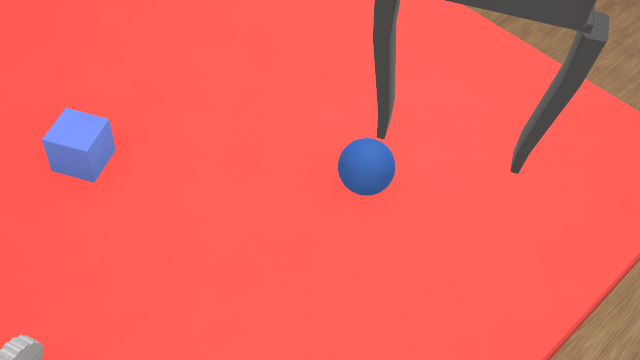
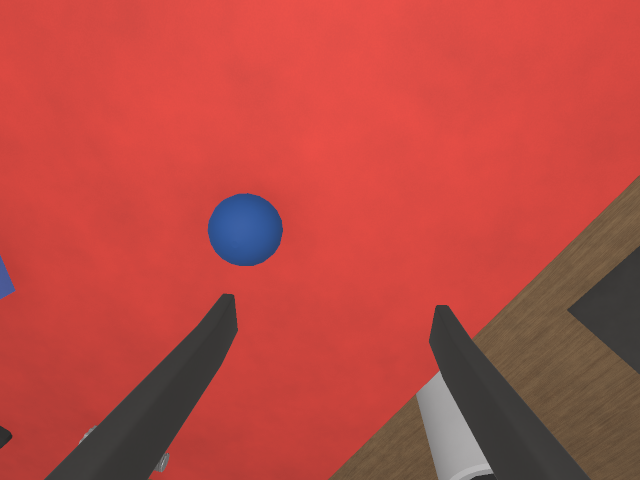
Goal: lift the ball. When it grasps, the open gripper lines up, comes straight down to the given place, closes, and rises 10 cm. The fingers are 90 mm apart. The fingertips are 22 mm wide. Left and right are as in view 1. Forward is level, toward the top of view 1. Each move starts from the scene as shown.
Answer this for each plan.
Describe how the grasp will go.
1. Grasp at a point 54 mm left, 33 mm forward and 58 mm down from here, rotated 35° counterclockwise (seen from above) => It's held firmly, and lifts cleanly.
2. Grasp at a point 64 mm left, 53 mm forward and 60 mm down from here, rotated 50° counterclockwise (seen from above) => It slips out as the fingers close.
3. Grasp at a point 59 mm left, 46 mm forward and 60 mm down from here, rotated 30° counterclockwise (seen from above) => It's held firmly, and lifts cleanly.
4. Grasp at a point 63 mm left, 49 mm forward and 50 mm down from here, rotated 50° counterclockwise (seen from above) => It slips out of the fingers as they lift.
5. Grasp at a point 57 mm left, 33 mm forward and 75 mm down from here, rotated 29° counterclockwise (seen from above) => It's held firmly, and lifts cleanly.
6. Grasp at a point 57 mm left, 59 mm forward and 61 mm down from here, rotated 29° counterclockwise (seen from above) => It slips out as the fingers close.
